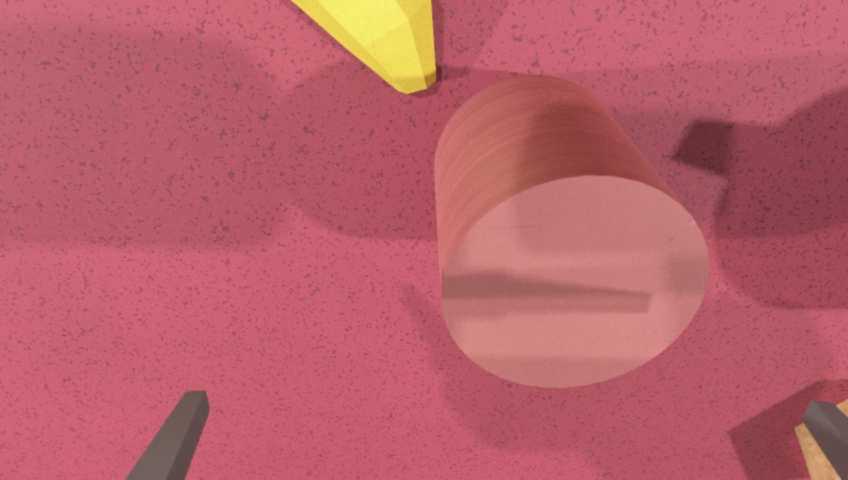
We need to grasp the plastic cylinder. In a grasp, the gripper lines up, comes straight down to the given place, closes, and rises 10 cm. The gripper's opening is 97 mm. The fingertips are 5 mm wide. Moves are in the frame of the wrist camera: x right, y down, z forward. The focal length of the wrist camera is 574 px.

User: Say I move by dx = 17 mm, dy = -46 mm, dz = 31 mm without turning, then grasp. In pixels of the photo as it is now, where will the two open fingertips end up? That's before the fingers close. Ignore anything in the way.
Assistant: (340, 144) and (789, 156)

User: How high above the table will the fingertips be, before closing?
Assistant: 35 mm

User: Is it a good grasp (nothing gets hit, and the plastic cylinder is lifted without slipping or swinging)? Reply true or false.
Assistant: false
